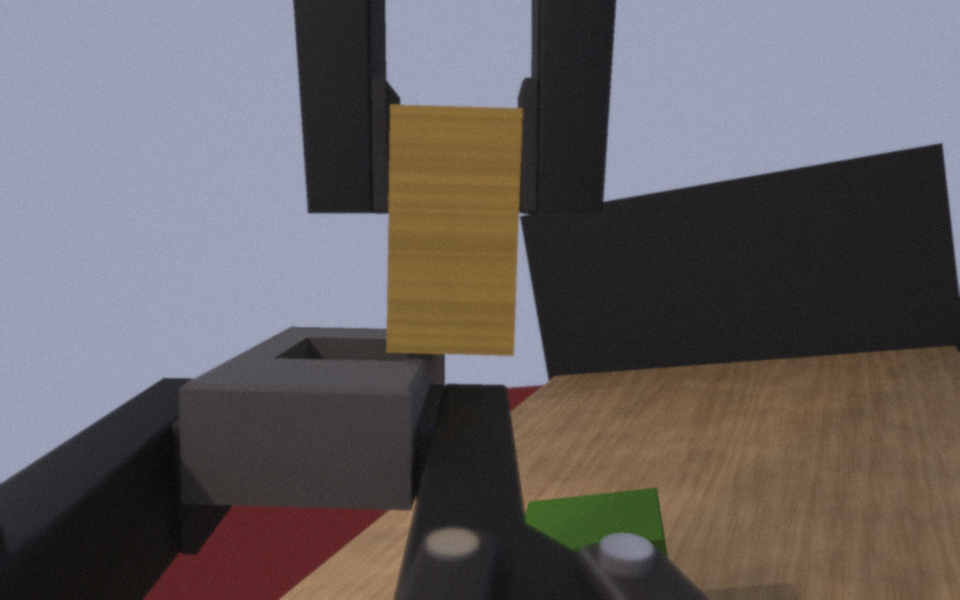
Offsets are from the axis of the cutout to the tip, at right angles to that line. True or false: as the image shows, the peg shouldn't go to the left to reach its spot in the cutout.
False
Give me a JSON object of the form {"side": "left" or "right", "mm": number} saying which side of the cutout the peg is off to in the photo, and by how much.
{"side": "right", "mm": 16.5}
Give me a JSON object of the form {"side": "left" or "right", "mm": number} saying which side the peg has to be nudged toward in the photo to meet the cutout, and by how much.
{"side": "left", "mm": 16.5}
